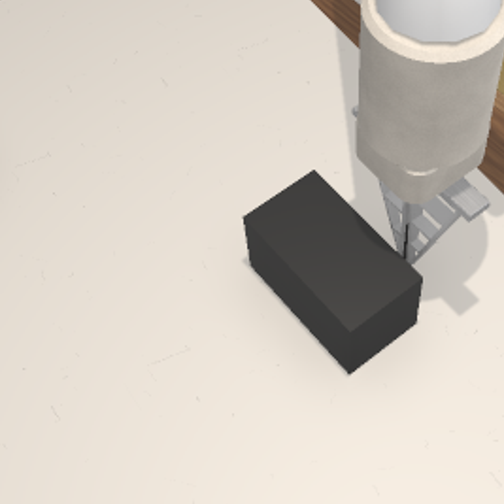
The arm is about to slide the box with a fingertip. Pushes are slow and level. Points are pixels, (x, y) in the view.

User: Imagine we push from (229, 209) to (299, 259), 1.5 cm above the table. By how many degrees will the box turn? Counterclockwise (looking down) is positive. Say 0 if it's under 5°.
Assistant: 0
